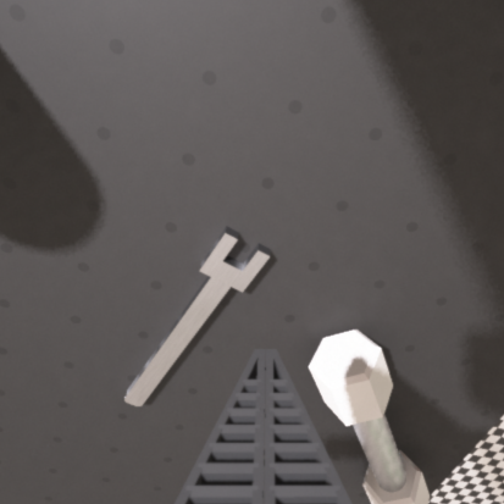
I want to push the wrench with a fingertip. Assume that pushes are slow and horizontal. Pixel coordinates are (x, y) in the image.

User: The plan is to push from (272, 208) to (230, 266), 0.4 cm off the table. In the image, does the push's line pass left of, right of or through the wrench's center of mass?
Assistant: Through it

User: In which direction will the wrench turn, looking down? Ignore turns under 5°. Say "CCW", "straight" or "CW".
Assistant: straight
